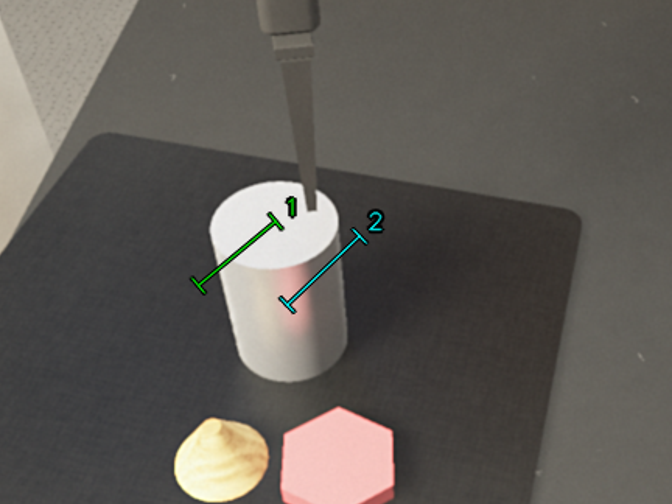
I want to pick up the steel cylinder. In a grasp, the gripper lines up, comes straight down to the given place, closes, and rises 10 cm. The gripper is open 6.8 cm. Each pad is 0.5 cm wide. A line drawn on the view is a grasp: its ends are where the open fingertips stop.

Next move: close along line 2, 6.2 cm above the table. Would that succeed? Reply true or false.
false
